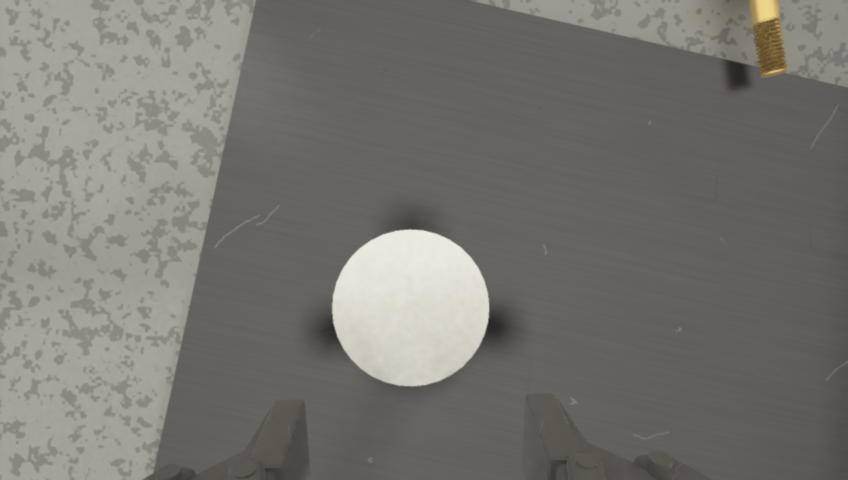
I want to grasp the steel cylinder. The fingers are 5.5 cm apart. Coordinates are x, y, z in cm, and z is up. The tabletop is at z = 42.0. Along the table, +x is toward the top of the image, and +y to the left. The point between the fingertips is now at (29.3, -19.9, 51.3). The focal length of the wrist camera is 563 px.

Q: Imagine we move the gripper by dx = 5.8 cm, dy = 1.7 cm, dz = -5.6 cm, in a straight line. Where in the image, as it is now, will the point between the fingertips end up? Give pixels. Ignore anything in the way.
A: (366, 215)

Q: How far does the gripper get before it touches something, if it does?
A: About 4.2 cm

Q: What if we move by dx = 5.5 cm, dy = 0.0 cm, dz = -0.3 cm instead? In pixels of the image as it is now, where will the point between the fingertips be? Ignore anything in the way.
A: (415, 219)

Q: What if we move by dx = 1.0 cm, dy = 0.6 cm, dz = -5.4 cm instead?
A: (397, 351)
